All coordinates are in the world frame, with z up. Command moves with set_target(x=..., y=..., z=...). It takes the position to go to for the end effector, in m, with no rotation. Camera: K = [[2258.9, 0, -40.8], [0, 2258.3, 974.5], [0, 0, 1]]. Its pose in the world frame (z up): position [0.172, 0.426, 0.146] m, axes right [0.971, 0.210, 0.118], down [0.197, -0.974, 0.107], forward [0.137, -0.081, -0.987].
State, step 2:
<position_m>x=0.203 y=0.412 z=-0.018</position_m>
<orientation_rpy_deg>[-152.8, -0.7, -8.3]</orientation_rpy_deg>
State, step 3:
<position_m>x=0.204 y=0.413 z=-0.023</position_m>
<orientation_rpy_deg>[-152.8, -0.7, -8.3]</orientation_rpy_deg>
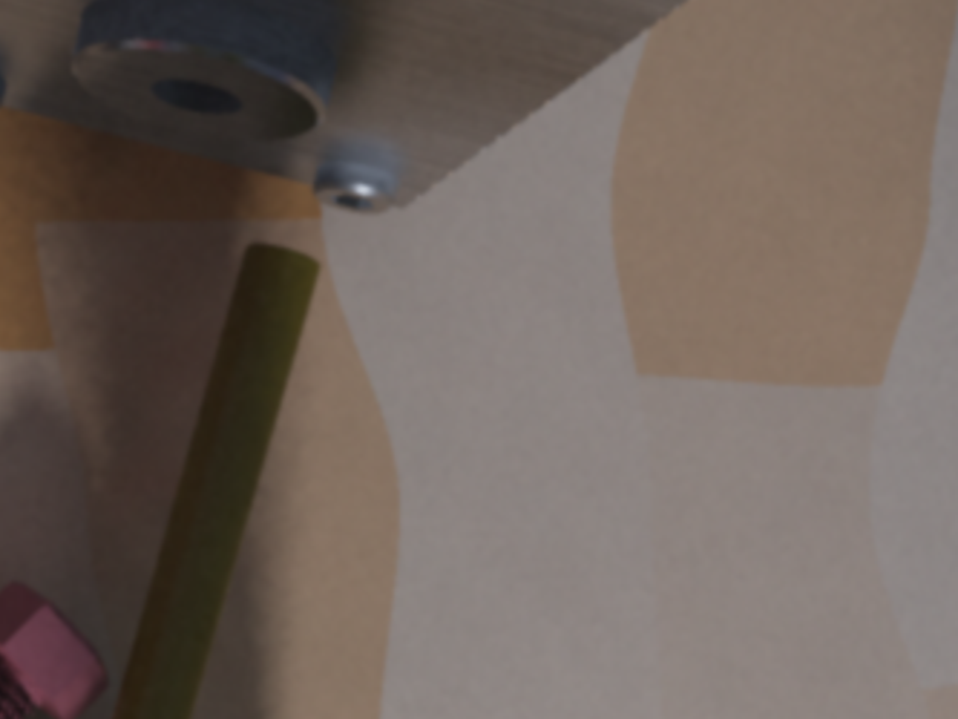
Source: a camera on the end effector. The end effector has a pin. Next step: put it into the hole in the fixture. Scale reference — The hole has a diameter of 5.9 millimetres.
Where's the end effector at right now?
x=0.204 y=0.413 z=-0.023
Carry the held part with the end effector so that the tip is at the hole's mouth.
set_target(x=0.192, y=0.416, z=-0.003)
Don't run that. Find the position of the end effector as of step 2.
x=0.203 y=0.412 z=-0.018
